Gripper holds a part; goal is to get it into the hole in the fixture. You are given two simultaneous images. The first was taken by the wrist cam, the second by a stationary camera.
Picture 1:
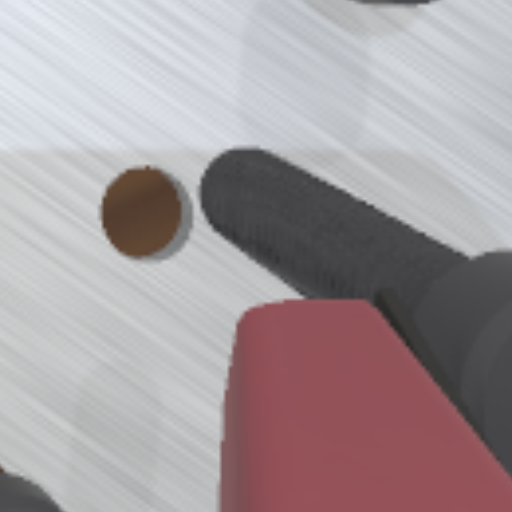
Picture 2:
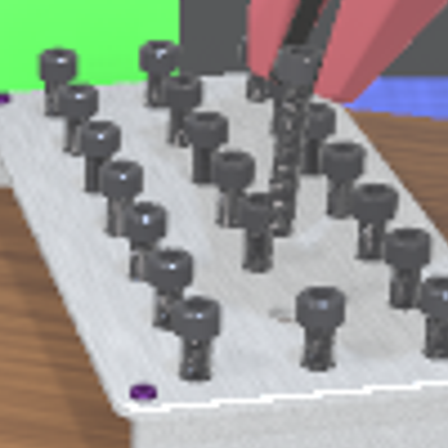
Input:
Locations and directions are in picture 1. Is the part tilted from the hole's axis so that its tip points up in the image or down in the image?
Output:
up
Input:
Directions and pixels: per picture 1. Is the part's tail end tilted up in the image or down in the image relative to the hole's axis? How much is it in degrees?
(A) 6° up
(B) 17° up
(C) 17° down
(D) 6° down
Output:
D
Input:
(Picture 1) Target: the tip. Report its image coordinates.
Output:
[245, 194]
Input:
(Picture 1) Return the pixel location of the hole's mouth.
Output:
[147, 214]
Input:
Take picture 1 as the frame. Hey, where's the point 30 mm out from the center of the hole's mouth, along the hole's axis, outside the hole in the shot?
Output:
[331, 289]
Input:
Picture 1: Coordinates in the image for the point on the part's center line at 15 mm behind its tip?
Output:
[352, 260]
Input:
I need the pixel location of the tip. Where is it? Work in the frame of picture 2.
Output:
[277, 232]
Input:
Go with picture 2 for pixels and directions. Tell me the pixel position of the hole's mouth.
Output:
[286, 313]
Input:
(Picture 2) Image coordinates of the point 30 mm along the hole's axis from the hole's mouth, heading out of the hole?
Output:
[293, 170]
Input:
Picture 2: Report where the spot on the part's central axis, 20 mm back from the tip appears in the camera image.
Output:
[291, 132]
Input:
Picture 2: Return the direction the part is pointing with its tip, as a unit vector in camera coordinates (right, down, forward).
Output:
[-0.05, 0.88, 0.48]
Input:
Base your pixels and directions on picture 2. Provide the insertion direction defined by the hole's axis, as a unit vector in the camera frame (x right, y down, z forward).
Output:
[0.05, 0.85, 0.52]
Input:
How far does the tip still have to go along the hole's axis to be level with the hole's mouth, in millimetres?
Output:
18.2 mm
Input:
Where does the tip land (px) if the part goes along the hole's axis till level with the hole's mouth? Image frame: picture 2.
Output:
[273, 318]
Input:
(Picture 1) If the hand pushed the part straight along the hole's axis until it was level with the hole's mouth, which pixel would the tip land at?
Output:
[148, 163]
